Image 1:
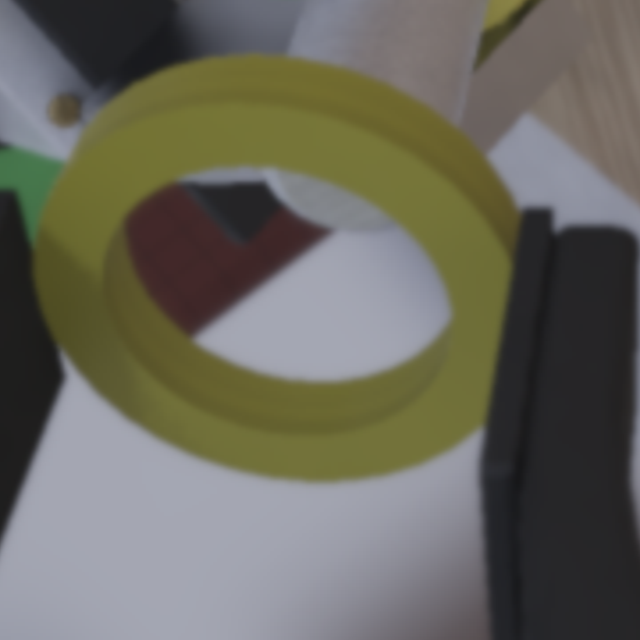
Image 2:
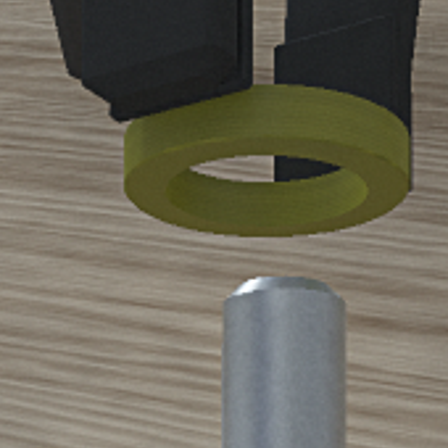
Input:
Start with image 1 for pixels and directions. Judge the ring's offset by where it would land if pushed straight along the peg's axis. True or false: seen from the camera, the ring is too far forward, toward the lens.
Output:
True
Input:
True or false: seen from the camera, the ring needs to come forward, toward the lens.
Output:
False
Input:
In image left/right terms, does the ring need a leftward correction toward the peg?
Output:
No
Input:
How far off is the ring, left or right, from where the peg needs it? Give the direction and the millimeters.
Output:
2.1 mm left
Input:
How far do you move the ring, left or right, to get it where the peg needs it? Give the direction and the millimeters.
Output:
2.1 mm right
